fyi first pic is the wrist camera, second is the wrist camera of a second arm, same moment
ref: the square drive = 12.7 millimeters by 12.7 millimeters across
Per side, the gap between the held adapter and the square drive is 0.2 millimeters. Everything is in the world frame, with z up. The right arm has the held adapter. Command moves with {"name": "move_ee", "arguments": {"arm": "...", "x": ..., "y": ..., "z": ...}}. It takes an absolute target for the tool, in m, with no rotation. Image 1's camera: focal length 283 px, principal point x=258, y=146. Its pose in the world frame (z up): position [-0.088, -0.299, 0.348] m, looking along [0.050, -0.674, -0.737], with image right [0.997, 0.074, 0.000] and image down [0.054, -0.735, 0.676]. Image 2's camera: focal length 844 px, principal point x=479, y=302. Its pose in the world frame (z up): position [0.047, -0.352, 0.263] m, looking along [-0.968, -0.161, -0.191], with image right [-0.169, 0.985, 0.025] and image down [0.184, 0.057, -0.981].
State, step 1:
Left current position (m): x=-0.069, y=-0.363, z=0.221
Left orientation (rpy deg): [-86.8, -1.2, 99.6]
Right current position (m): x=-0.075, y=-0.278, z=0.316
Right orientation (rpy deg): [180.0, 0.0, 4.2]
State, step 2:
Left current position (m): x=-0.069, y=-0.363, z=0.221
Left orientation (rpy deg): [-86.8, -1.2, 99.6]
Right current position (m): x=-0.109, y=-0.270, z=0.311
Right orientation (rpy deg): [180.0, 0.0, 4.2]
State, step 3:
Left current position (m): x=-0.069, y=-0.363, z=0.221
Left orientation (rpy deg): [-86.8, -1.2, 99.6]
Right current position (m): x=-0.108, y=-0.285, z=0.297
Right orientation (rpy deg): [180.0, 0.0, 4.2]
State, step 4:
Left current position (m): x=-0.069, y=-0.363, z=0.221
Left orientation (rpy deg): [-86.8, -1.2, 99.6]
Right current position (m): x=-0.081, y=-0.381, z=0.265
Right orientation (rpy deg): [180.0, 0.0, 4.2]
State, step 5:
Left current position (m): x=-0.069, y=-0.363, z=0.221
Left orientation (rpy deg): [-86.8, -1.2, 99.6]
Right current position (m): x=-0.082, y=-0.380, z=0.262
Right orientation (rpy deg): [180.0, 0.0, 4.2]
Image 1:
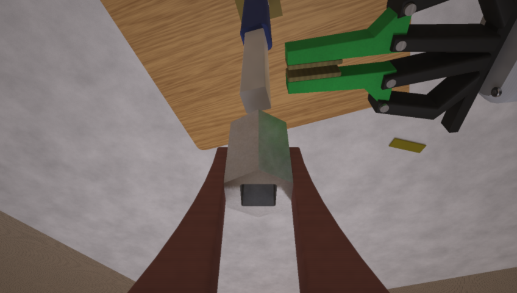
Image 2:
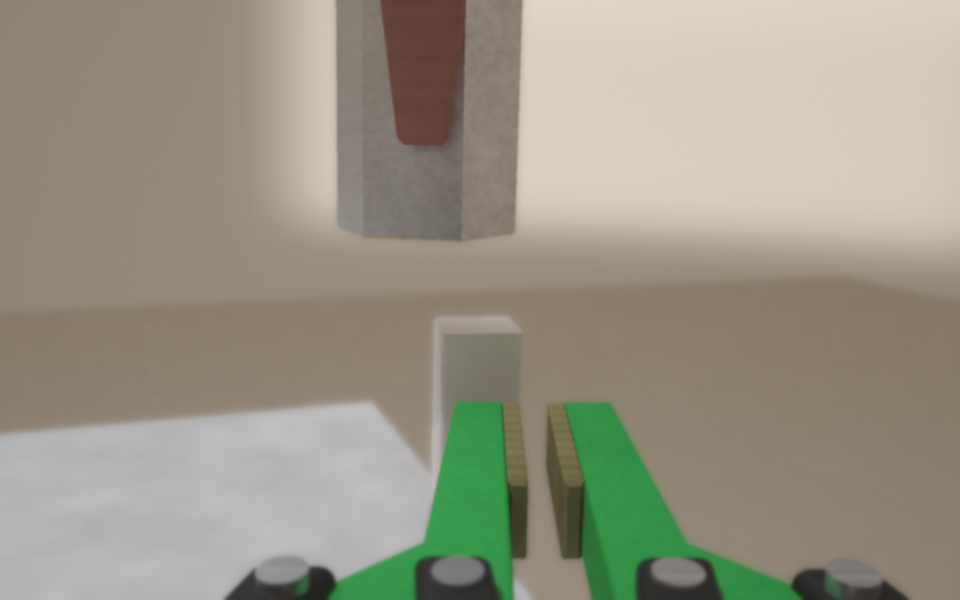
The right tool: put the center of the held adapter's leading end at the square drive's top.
{"name": "move_ee", "arguments": {"arm": "right", "x": -0.084, "y": -0.372, "z": 0.247}}
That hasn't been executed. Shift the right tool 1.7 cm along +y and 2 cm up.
{"name": "move_ee", "arguments": {"arm": "right", "x": -0.082, "y": -0.363, "z": 0.282}}
